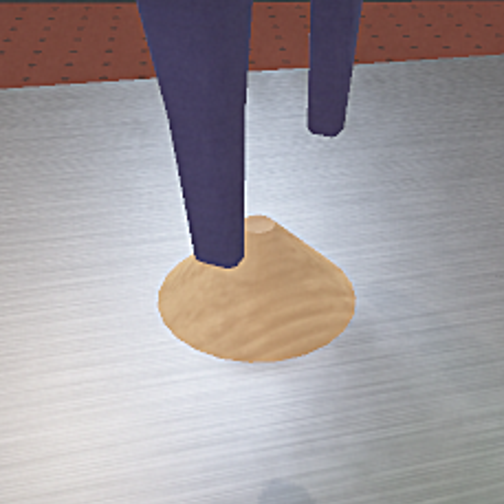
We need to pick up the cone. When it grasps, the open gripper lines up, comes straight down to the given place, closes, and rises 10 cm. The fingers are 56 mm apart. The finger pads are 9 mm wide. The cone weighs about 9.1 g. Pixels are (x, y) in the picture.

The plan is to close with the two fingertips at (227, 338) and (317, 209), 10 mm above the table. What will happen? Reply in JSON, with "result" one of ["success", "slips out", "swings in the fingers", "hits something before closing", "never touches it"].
{"result": "slips out"}
